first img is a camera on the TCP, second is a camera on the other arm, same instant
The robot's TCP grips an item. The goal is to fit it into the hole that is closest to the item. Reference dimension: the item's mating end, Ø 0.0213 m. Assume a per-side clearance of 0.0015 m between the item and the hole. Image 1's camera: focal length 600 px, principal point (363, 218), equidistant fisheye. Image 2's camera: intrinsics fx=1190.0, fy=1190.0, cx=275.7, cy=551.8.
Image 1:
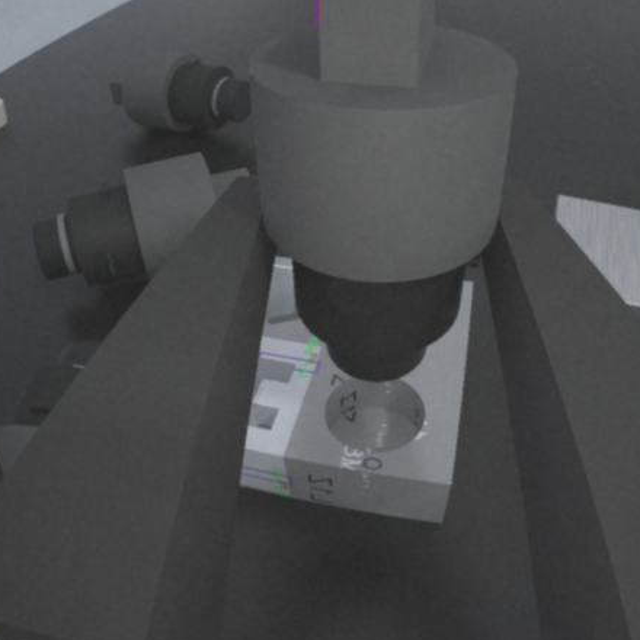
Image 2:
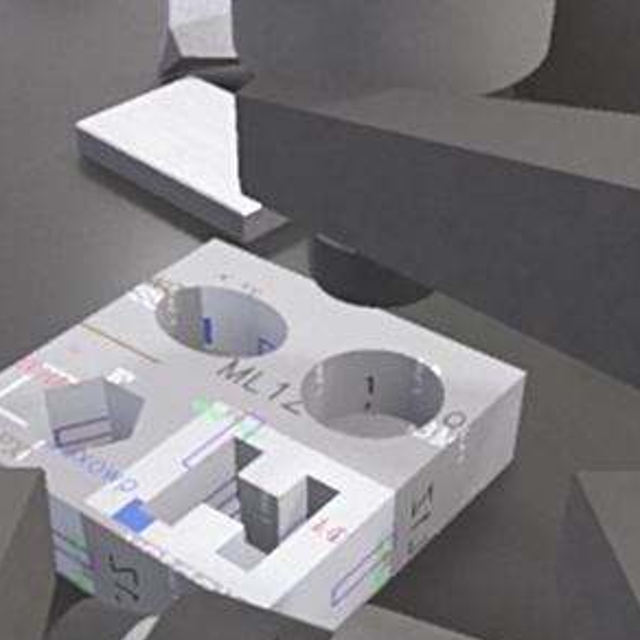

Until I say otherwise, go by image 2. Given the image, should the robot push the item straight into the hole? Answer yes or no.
Yes. It's lined up and straight, so slide it straight in.
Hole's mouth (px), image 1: (374, 411)
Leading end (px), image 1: (376, 346)
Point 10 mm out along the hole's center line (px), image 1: (375, 385)
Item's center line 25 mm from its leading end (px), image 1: (379, 253)
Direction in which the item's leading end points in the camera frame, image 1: [0.00, 0.83, 0.56]
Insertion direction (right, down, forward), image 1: [0.00, 0.83, 0.56]
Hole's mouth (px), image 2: (372, 392)
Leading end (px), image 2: (377, 271)
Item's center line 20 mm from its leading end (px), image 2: (383, 147)
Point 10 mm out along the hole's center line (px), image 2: (374, 342)
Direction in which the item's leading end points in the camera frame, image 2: [0.02, 0.70, 0.71]
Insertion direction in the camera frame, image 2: [0.02, 0.70, 0.71]
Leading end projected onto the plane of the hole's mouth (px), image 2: (372, 392)
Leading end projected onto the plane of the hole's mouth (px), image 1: (374, 411)

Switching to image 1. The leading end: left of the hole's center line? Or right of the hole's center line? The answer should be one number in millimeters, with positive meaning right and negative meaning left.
0.0
